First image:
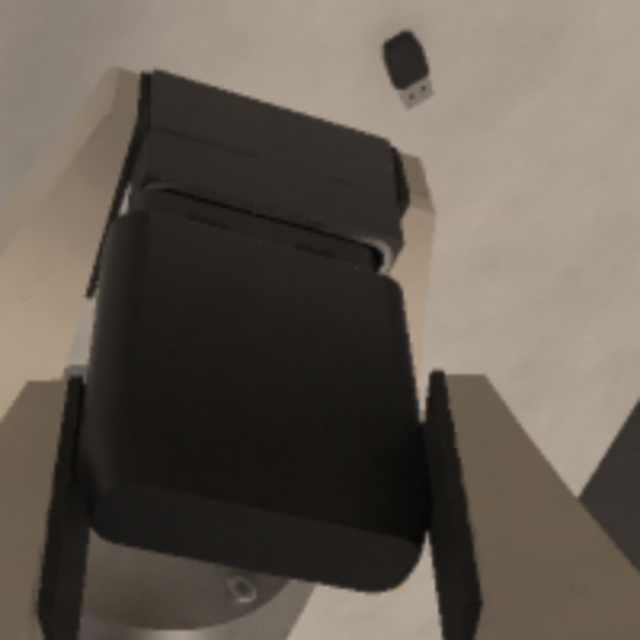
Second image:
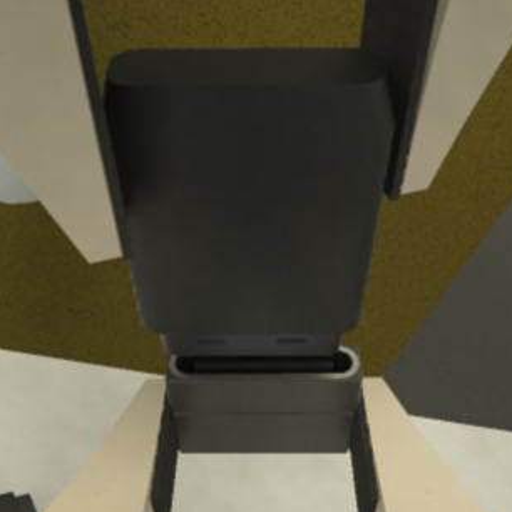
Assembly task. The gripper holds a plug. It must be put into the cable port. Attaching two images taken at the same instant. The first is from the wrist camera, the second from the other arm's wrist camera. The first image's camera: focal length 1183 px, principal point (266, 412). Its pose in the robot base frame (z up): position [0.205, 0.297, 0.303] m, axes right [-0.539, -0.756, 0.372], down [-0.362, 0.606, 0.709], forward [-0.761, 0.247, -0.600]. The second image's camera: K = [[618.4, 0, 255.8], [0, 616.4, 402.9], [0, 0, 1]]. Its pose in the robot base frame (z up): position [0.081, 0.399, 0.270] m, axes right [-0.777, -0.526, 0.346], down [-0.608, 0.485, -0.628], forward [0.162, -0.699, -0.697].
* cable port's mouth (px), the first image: (266, 234)
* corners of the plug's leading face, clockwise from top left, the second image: (166, 336), (336, 335), (339, 356), (163, 356)
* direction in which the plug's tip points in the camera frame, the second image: [0.01, 0.61, 0.79]
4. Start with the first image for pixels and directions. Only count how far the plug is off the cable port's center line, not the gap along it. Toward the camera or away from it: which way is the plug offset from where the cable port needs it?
Toward
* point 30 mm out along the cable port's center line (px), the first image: (270, 410)
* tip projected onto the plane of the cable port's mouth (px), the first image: (254, 219)
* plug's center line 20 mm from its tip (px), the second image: (249, 253)
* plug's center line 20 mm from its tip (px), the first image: (256, 346)
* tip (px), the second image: (251, 346)
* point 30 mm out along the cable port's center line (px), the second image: (263, 217)
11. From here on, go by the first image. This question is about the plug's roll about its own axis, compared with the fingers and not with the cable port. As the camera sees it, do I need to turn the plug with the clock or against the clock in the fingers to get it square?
against
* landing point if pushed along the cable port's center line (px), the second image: (251, 355)
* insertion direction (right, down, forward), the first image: [-0.01, -0.73, 0.69]
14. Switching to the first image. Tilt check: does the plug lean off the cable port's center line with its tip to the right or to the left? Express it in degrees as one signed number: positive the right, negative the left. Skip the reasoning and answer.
0
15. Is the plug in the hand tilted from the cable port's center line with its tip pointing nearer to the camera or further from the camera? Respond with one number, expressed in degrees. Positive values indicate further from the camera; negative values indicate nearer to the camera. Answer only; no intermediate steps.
0
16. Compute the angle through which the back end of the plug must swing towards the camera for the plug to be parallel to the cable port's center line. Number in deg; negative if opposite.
0
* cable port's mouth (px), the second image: (263, 362)
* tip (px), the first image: (254, 232)
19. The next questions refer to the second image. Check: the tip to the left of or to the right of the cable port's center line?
left
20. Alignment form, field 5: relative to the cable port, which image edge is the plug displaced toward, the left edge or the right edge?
Left edge
